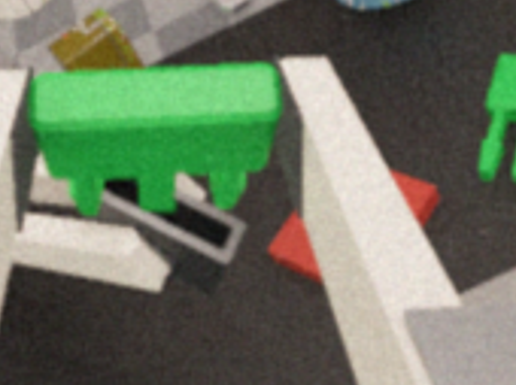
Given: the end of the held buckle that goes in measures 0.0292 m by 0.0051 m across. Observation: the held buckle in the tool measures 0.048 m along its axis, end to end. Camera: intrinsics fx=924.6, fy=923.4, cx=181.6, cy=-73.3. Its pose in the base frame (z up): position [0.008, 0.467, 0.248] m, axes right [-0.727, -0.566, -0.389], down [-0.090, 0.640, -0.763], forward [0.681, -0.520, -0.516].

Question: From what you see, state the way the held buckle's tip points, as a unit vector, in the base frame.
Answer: [0.54, -0.09, -0.83]
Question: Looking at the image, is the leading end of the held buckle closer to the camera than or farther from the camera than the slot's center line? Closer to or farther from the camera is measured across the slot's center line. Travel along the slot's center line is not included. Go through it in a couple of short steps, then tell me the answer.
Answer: Tip at (157, 197), slot at (162, 205)
Gap along the axis ≈ 25.8 mm
Pushed straight in, it lands at (148, 242)
Its miss has a component of 38.4 px closer to the camera
Scale that way ≈ 4.98 px/mm
Offset = 38.4 / 4.98 = 7.7 mm
=> Closer
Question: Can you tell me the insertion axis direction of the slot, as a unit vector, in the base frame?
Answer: [0.56, 0.00, -0.83]
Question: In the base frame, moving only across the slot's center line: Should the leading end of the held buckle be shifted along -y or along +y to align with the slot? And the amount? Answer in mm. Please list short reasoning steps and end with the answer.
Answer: Move right ≈ 1.3 mm, along [-0.75, -0.42, -0.51]
Move farther from the camera ≈ 7.7 mm, along [0.35, -0.91, 0.23]
y: 1.3 × -0.42 + 7.7 × -0.91 = -7.6 mm
=> 7.6 mm -y
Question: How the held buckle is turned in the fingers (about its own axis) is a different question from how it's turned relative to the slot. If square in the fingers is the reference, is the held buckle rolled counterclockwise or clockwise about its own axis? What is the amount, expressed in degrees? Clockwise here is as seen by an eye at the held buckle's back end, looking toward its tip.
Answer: 0°
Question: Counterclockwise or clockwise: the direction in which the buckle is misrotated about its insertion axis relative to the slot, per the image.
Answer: counterclockwise
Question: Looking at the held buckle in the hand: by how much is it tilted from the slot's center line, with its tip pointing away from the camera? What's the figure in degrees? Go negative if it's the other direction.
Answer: 4
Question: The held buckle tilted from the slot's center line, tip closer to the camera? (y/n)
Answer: No
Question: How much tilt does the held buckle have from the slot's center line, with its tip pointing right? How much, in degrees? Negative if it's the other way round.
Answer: 3
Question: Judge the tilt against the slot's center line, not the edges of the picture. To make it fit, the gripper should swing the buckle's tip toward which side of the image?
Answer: Left
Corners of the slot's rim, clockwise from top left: (104, 161), (234, 227), (223, 252), (91, 184)
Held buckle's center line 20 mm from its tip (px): (156, 161)
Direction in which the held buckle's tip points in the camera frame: [-0.02, 0.53, 0.85]
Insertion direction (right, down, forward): [-0.08, 0.58, 0.81]
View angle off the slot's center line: 19°
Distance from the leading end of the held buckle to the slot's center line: 7.8 mm
